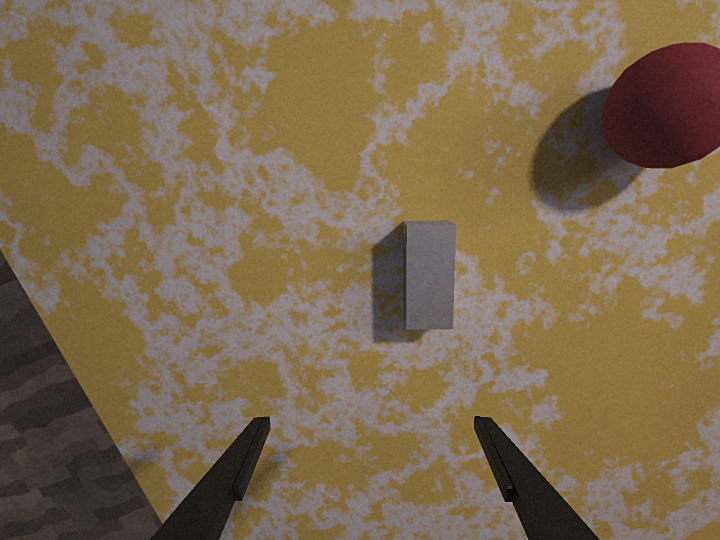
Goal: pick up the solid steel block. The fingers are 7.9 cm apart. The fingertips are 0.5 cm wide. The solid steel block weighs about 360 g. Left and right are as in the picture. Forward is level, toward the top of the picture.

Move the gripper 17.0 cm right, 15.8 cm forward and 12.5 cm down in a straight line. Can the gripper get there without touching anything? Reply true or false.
false
